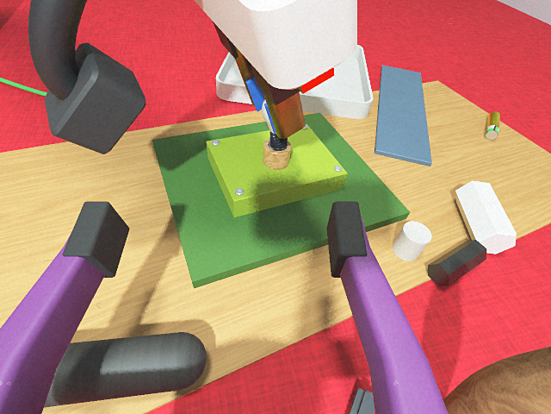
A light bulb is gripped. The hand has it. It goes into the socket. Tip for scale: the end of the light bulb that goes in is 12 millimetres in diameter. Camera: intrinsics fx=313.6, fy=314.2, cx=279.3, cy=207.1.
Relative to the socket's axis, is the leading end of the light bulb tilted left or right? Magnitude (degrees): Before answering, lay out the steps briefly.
Leading end at (278, 145)
10 mm back along its center line: (278, 132)
If it were straight, that would be at (279, 132)
The difference has a component of 1.1 px left
At about 1.54 px/mm, that's 1.1 / 1.54 = 0.7 mm
Its top leans asin(0.7 / 10) = 4° that way, so its leading end points right
Final answer: right, 4°
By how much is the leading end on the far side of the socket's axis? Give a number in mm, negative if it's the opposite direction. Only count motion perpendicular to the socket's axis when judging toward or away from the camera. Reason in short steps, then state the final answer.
Leading end at (278, 145), socket at (277, 145)
Gap along the axis ≈ 0.6 mm
Pushed straight in, it lands at (278, 145)
Its miss has a component of 0.8 px to the near side
Scale that way ≈ 0.9 px/mm
Offset = 0.8 / 0.9 = 0.9 mm
Final answer: -0.9
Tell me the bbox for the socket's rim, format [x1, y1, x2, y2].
[267, 139, 287, 151]
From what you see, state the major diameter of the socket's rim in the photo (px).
19 px
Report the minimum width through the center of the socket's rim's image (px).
12 px
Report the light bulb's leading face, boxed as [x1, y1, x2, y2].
[269, 140, 287, 150]
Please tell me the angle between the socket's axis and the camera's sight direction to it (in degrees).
54°
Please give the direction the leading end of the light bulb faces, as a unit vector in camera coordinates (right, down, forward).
[-0.03, 0.71, 0.71]
